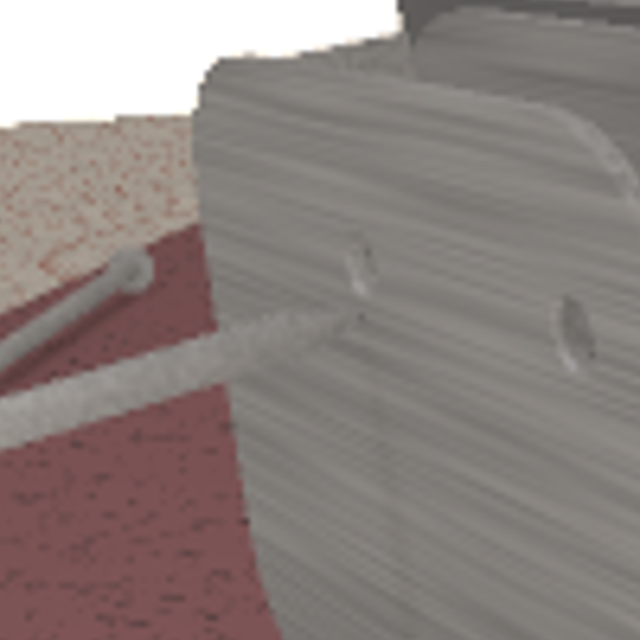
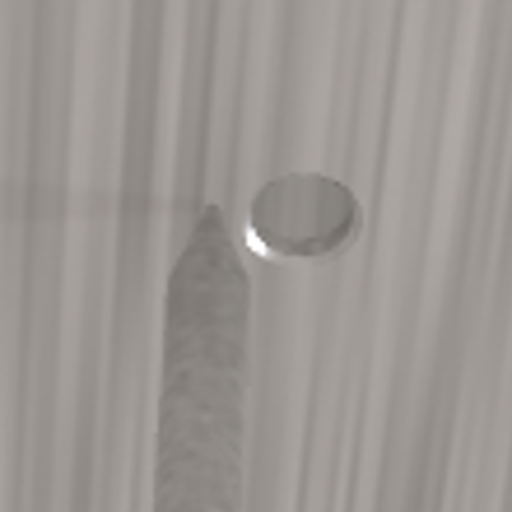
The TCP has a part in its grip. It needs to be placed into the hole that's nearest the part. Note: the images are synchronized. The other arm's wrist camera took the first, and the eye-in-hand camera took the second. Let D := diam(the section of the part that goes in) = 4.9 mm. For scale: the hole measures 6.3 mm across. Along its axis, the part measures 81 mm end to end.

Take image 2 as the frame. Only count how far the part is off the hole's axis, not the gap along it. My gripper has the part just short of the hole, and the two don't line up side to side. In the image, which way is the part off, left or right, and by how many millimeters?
Left, 5.4 mm

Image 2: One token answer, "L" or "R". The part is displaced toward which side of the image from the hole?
L

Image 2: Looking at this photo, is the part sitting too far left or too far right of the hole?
It's sitting too far left.

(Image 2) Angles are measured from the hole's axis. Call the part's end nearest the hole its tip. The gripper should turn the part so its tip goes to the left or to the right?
So the tip goes to the left.

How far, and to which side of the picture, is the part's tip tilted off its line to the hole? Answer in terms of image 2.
3° to the right

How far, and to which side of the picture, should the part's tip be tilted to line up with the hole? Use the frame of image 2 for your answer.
3° to the left

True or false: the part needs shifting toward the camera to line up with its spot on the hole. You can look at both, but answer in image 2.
False

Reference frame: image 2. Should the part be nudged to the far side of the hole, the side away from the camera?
Yes

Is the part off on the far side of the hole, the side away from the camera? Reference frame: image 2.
No
